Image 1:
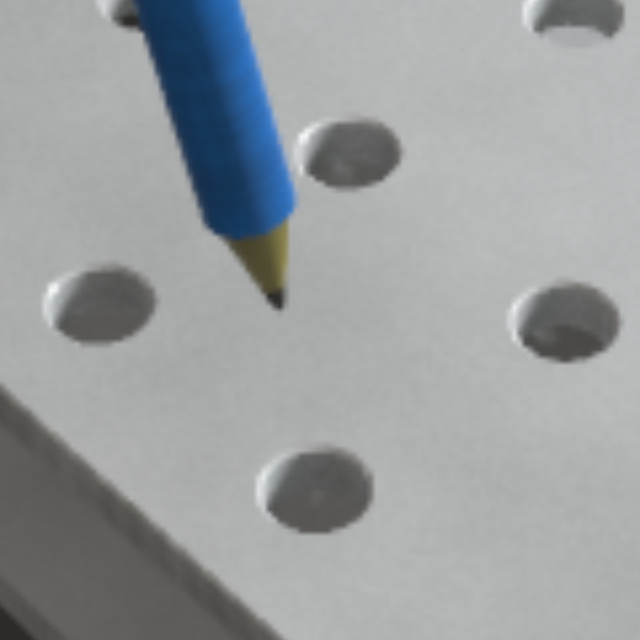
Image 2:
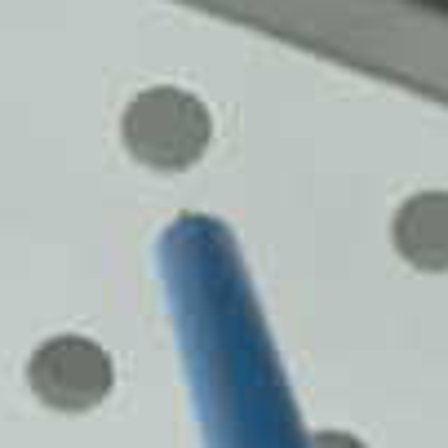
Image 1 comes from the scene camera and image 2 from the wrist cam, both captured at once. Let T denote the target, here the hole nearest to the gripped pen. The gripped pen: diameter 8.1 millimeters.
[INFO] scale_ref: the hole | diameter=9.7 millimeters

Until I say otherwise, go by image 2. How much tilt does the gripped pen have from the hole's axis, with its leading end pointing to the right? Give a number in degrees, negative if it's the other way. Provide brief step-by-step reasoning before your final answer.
Leading end at (184, 211)
30 mm back along its center line: (222, 333)
If it were straight, that would be at (149, 339)
The difference has a component of 68.2 px to the right
At about 11.98 px/mm, that's 68.2 / 11.98 = 5.7 mm
Its tail end leans asin(5.7 / 30) = 11° that way, so its leading end points to the left
Answer: -11

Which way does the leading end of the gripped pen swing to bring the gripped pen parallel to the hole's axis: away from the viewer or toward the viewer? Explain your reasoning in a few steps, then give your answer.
Leading end at (184, 211)
30 mm back along its center line: (222, 333)
If it were straight, that would be at (149, 339)
The difference has a component of 22.7 px toward the viewer
At about 10.91 px/mm, that's 22.7 / 10.91 = 2.1 mm
Its tail end leans asin(2.1 / 30) = 4° that way, so its leading end points away from the viewer
Answer: toward

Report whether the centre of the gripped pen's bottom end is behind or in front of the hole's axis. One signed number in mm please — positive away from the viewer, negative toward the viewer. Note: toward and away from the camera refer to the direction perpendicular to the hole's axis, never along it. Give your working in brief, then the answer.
Image 2: leading end at (184, 211), hole at (168, 128)
Image 1: leading end at (279, 307), hole at (315, 489)
Let g be the gap along the axis, d the offset away from image 2's camera, and s the offset to the right in image 2
s ≈ 4.0 mm
In image 2 it looks 7.2 mm out along the axis: 0.33 g + 0.94 d - 0.03 s = 7.2
In image 1 it looks 15.8 mm out along the axis: 0.65 g + 0.52 d + 0.56 s = 15.8
Solving: g = 20.3 mm, d = 0.6 mm
Answer: 0.6

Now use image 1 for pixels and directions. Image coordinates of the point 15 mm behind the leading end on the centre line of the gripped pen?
(239, 174)

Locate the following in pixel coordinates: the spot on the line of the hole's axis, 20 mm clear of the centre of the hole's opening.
(308, 337)

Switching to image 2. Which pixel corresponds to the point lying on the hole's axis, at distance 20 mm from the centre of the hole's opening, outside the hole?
(146, 193)

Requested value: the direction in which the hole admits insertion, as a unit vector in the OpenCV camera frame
[-0.01, -0.33, 0.94]

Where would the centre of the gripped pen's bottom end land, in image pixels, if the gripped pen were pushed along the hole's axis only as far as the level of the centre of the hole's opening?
(203, 143)

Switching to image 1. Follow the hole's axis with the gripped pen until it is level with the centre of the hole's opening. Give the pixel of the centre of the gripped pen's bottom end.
(288, 462)
